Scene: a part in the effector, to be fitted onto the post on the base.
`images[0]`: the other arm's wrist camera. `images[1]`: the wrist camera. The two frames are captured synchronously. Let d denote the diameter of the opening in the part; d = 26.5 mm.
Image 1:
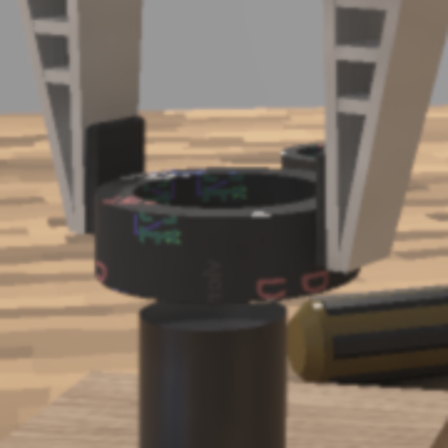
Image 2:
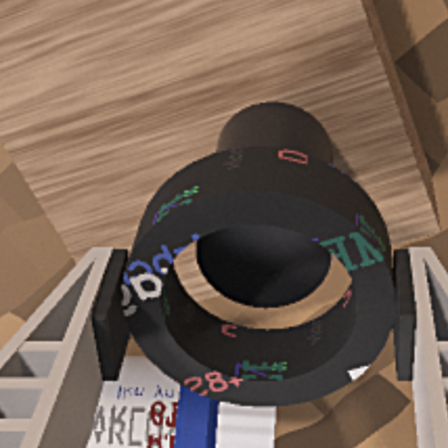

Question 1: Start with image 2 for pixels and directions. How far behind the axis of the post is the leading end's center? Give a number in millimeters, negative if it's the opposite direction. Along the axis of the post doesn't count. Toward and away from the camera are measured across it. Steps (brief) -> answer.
Image 2: leading end at (264, 257), post at (263, 254)
Image 1: leading end at (229, 272), post at (213, 311)
Let g be the gap along the axis, d the offset away from image 2's camera, and s the offset to the right in image 2
s ≈ 0.2 mm
In image 2 it looks 0.5 mm out along the axis: 0.57 g + 0.82 d = 0.5
In image 1 it looks 5.3 mm out along the axis: 0.97 g - 0.18 d - 0.17 s = 5.3
Solving: g = 5.0 mm, d = -2.8 mm
Final answer: -2.8
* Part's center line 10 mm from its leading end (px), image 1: (229, 201)
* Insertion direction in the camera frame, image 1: [-0.02, 1.00, 0.08]
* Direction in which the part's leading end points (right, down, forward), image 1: [-0.01, 1.00, 0.08]
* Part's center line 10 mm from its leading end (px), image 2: (259, 299)
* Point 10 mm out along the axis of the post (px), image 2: (259, 294)
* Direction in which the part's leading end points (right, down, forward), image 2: [0.00, -0.57, 0.82]
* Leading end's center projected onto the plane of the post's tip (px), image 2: (266, 238)
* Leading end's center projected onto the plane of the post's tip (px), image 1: (229, 307)

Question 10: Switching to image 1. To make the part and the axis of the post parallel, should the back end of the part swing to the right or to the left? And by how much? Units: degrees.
0 degrees
